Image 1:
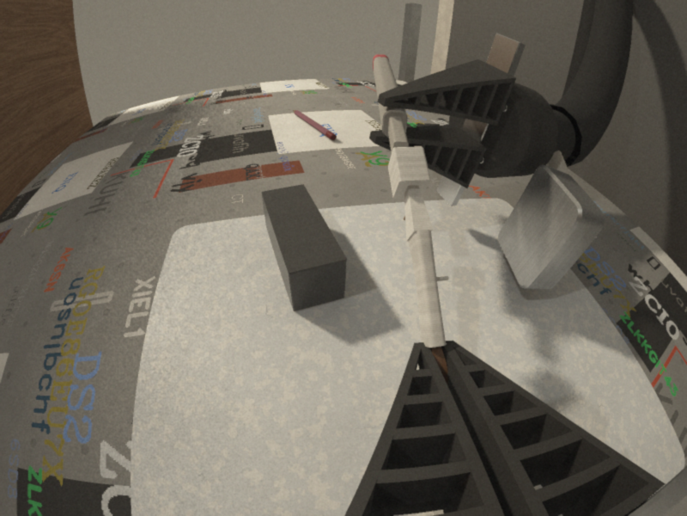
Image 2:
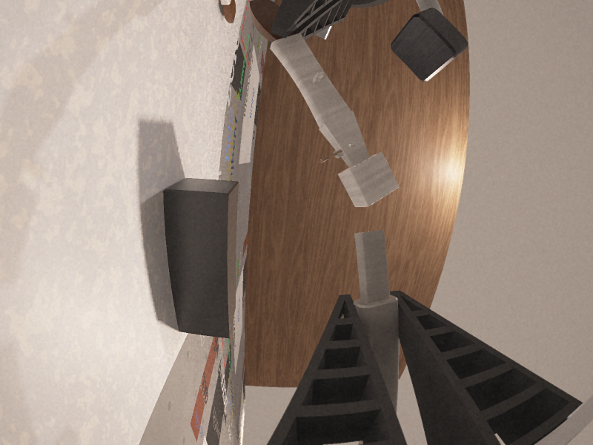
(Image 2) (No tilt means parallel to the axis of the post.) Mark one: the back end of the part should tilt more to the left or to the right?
right

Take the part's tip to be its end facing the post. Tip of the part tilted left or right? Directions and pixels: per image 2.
Right

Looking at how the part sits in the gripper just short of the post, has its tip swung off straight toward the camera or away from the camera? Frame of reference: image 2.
Its tip has swung 18° away from the camera.

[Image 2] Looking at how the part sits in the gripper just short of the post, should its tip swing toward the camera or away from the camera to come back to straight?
Its tip should swing 18° toward the camera.

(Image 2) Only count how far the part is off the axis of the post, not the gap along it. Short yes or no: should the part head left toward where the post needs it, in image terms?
Yes

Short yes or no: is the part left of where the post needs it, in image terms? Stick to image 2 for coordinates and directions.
No

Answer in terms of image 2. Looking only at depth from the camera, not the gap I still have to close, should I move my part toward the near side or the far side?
Toward the near side.
